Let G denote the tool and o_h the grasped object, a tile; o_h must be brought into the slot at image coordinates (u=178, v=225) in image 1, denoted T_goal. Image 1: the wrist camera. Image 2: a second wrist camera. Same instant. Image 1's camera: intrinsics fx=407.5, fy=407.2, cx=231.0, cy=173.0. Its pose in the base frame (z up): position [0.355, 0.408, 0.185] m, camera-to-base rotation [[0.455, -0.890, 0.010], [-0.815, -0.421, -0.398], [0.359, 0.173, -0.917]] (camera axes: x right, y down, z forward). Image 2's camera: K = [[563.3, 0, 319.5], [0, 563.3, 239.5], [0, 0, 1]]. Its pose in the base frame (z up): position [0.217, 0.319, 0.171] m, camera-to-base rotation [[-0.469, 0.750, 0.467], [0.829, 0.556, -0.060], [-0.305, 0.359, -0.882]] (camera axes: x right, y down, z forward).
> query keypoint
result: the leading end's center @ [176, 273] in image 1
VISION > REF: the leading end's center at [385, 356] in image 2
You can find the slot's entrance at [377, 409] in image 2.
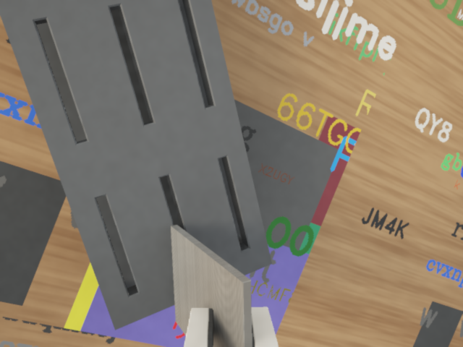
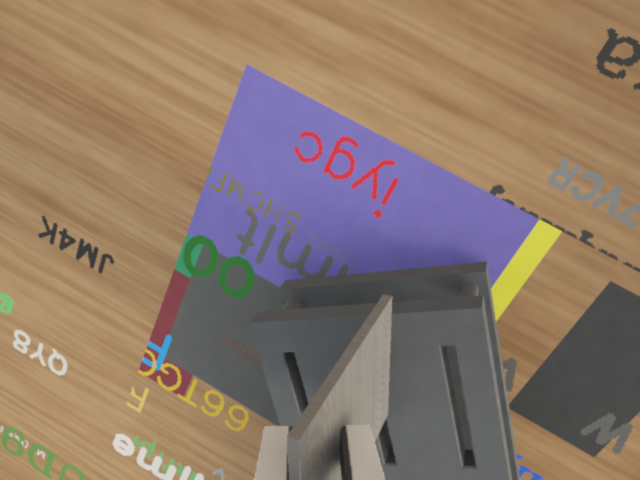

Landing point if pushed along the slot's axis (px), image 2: [386, 355]
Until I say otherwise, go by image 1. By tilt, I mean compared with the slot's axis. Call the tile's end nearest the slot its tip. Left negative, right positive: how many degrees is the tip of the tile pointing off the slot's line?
-6°
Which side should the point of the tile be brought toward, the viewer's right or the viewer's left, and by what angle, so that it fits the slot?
The viewer's right, 6°
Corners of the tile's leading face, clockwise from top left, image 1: [170, 225], [176, 224], [181, 319], [175, 321]
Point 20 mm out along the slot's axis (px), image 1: [192, 241]
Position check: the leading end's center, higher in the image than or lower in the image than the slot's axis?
Lower
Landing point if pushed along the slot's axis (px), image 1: [175, 273]
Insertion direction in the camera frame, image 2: [0.30, -0.36, 0.88]
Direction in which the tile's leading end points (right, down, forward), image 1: [-0.45, -0.14, 0.88]
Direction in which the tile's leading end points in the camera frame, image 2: [0.40, -0.37, 0.84]
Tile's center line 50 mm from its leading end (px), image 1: [231, 333]
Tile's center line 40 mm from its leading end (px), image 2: [334, 449]
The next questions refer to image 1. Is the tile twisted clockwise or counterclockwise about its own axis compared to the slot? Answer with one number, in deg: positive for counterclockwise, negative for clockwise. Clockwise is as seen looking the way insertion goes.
-13
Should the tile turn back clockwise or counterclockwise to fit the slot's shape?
counterclockwise
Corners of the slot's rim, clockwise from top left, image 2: [357, 350], [369, 349], [395, 464], [384, 464]
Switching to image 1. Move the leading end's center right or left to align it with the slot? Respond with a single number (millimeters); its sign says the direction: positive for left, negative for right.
-1.8
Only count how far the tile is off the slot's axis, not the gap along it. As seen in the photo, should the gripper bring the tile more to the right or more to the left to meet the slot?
It should bring it more to the right.
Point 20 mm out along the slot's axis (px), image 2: [361, 454]
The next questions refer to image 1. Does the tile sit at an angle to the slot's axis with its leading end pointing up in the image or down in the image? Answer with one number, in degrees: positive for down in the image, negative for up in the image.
2
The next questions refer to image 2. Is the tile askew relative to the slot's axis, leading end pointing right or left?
Right
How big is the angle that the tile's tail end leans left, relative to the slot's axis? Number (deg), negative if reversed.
5
